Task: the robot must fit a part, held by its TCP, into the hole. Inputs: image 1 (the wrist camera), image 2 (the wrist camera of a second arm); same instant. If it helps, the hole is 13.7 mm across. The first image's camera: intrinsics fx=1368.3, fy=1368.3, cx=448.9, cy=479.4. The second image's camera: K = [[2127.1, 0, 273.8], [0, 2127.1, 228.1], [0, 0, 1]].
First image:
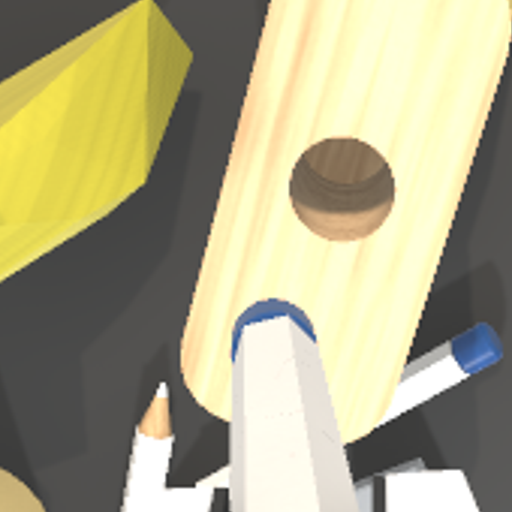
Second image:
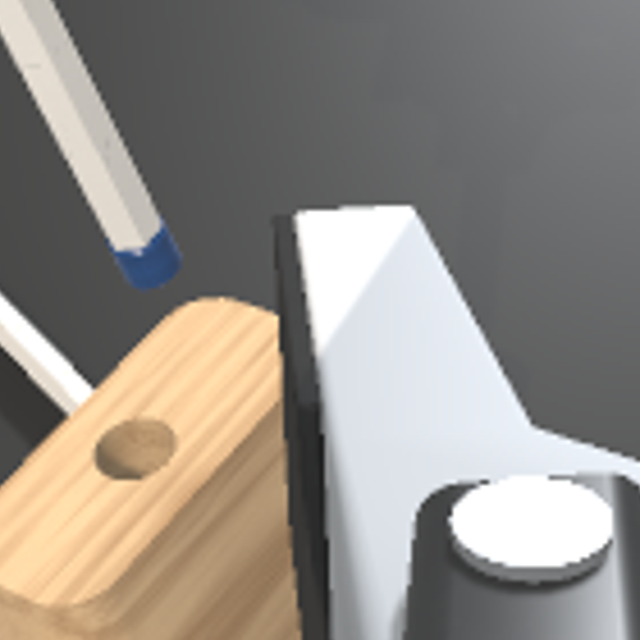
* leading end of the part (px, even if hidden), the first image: [273, 338]
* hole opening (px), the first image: [342, 190]
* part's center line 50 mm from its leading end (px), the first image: [288, 474]
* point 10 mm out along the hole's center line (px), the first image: [341, 209]
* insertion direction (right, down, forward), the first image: [-0.06, -0.42, 0.90]
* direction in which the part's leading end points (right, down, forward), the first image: [-0.14, -0.31, 0.94]
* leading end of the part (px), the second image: [155, 270]
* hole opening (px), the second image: [134, 449]
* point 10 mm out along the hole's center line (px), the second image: [121, 405]
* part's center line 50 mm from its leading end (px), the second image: [33, 31]
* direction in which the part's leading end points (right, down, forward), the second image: [0.30, 0.67, 0.68]
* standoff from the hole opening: 31.3 mm
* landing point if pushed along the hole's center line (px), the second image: [196, 413]
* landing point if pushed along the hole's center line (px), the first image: [288, 259]

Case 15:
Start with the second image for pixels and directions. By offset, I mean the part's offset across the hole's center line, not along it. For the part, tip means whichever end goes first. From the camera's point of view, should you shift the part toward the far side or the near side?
The near side

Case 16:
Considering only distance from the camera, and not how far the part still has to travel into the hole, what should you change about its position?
Move it closer to the camera

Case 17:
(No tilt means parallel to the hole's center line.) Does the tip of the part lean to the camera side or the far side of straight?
It leans to the far side, by 3°.

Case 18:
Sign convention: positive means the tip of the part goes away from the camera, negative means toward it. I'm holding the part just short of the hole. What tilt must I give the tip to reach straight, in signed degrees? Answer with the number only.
-3

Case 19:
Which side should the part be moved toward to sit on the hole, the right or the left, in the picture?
left

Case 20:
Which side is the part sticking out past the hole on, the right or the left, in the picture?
right

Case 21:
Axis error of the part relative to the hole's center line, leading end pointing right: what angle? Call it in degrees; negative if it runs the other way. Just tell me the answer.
8
